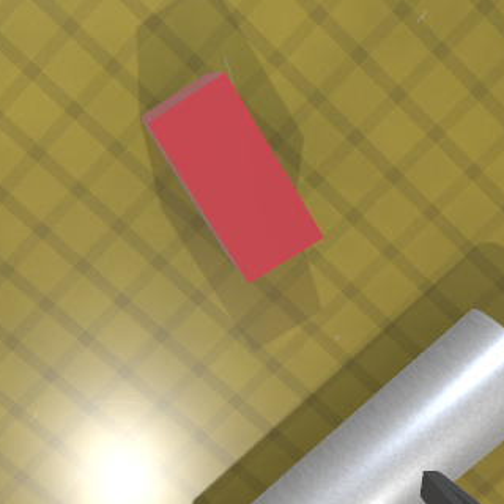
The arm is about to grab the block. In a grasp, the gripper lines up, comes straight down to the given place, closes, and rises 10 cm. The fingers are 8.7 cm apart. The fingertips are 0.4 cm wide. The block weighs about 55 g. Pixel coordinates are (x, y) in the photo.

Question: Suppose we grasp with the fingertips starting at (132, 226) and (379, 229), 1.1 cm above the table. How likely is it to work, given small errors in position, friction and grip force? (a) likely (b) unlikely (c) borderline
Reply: c
